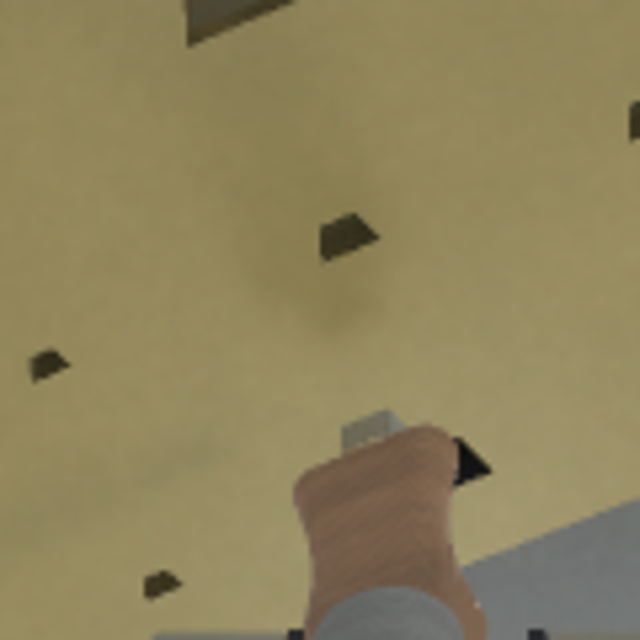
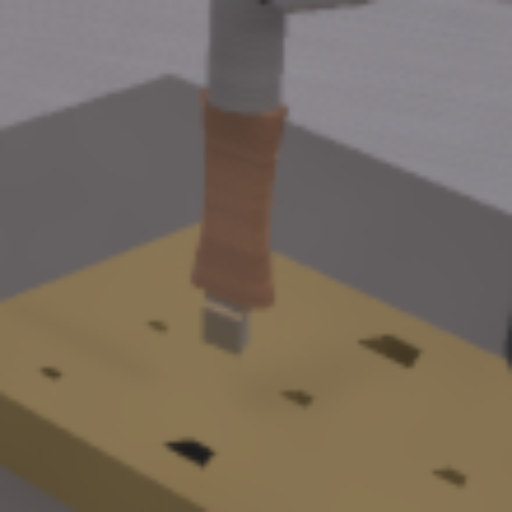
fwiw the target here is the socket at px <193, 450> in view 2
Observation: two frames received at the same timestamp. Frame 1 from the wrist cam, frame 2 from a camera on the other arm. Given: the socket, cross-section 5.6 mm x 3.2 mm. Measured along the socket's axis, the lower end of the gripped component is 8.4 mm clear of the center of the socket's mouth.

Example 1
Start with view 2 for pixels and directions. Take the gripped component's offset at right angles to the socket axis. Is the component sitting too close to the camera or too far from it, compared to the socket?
Too far
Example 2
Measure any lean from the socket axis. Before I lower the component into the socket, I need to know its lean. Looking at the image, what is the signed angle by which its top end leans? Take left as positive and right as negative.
2°
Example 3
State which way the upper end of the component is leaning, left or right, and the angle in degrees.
Left, 2 degrees
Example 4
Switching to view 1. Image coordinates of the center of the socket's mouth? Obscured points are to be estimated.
(445, 467)
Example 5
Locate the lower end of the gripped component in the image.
(372, 435)
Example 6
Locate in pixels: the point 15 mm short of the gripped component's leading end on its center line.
(380, 548)
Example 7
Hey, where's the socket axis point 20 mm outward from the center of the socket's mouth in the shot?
(481, 605)
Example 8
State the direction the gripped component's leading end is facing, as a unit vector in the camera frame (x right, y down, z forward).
[-0.05, -0.55, 0.83]
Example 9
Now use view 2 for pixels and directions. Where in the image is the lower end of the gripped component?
(228, 344)
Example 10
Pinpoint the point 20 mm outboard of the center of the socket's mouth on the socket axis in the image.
(212, 269)
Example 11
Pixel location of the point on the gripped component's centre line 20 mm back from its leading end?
(240, 158)
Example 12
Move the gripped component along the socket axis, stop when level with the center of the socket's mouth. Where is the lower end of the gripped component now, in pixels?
(220, 416)
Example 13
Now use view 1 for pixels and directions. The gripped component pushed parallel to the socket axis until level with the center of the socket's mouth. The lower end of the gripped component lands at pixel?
(364, 387)
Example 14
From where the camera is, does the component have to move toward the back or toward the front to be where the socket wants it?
back
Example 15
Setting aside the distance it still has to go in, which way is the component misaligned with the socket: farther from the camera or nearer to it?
Nearer
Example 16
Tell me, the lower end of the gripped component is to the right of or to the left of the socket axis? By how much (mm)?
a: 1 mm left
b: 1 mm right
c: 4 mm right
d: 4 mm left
d
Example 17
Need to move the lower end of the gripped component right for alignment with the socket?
yes
